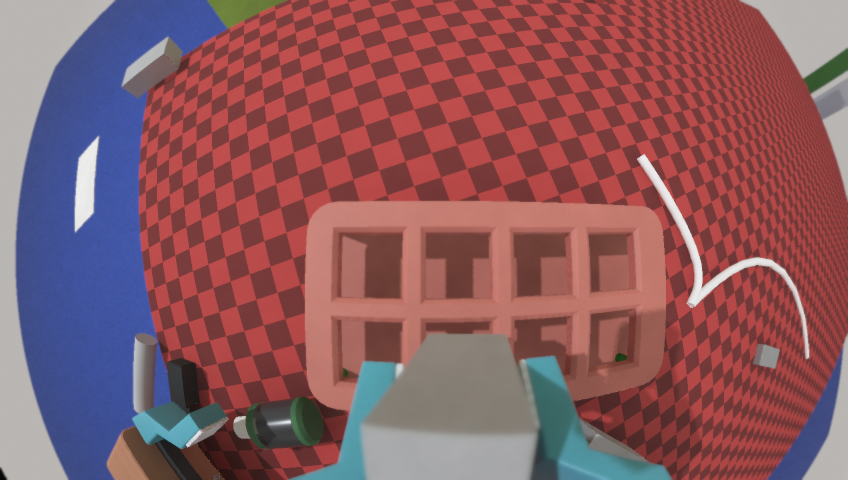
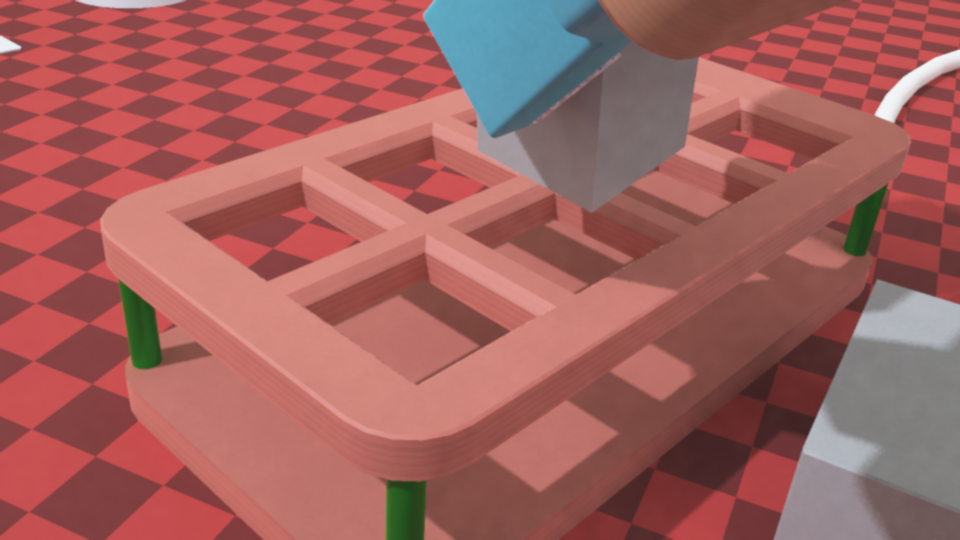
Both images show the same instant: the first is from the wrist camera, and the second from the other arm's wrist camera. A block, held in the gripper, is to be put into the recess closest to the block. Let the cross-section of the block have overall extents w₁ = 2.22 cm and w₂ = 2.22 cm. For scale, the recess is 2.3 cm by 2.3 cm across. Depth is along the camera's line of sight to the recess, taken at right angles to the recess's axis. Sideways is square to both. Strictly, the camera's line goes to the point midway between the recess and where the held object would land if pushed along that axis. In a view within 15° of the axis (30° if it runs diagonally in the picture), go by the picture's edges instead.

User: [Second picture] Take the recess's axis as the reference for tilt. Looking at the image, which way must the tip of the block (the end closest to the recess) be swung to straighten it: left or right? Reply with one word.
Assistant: left
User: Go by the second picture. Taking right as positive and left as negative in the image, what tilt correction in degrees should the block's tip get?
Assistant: -3°
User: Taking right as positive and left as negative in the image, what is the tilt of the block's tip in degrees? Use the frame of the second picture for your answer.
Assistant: 3°
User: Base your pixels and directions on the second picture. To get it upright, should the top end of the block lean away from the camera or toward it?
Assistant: away
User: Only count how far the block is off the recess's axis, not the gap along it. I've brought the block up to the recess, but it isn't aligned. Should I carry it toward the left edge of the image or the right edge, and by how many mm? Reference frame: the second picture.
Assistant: The left edge, 1.0 mm
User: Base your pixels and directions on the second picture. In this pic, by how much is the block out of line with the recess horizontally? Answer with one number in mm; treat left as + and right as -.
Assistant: -1.0 mm
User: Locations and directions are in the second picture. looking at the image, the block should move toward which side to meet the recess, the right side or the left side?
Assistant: the left side
